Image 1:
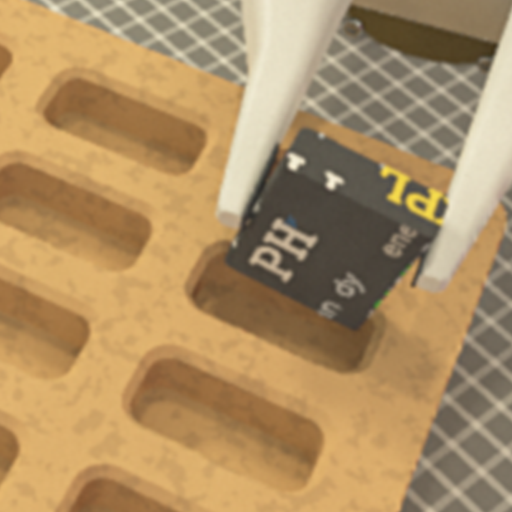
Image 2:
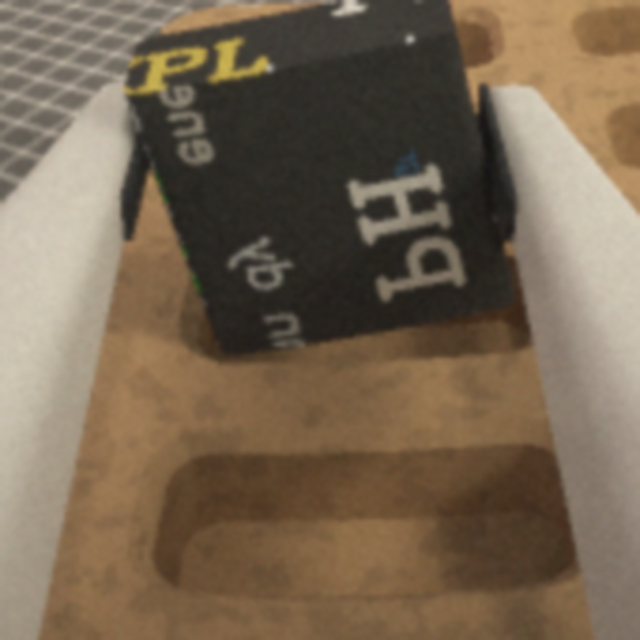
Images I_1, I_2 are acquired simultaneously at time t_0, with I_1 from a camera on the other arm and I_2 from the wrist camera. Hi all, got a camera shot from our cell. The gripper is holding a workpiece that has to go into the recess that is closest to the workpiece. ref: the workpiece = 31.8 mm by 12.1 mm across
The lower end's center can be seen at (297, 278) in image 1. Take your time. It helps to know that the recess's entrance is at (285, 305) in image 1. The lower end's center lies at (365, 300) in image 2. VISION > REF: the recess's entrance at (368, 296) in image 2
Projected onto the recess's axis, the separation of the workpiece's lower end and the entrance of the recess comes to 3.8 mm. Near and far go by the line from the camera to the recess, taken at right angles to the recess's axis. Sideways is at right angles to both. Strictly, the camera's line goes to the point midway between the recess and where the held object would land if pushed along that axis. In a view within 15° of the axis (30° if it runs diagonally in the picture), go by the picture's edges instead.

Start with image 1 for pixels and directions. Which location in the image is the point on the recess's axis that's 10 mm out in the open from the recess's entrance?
(296, 276)

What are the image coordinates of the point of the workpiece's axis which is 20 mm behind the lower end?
(336, 224)

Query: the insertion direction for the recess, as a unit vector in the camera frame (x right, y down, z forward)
[-0.07, 0.59, 0.81]

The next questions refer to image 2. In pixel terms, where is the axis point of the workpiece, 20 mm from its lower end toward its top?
(322, 157)

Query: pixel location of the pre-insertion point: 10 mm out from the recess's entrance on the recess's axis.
(362, 229)

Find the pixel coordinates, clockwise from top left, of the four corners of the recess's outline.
(211, 252), (529, 237), (547, 337), (189, 351)

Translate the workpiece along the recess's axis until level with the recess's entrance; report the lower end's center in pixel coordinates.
(367, 324)

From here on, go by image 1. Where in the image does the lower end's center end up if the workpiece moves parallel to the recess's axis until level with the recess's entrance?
(293, 288)

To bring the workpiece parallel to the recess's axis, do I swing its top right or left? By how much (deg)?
8.9 deg left

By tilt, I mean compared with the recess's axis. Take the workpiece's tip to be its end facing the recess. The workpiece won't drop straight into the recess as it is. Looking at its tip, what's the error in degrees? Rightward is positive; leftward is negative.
-8.9°

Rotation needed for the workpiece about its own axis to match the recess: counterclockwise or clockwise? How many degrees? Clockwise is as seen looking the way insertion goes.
2.5 deg clockwise

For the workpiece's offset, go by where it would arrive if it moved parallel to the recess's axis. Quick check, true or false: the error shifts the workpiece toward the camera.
False

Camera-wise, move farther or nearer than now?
Nearer

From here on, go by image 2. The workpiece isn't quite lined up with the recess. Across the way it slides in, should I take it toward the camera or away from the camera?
away

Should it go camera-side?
No.
